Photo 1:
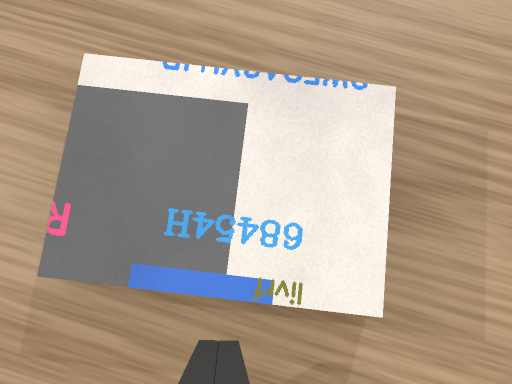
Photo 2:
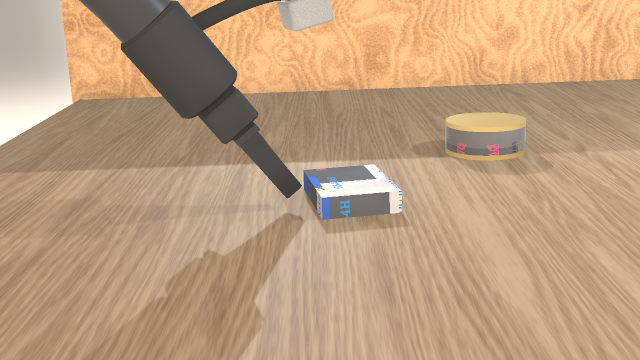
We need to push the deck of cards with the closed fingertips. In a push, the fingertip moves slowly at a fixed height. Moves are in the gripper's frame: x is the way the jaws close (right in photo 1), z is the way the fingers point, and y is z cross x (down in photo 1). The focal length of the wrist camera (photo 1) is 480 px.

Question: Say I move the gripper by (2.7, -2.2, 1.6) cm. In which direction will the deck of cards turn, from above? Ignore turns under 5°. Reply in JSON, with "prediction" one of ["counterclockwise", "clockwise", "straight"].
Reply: {"prediction": "counterclockwise"}
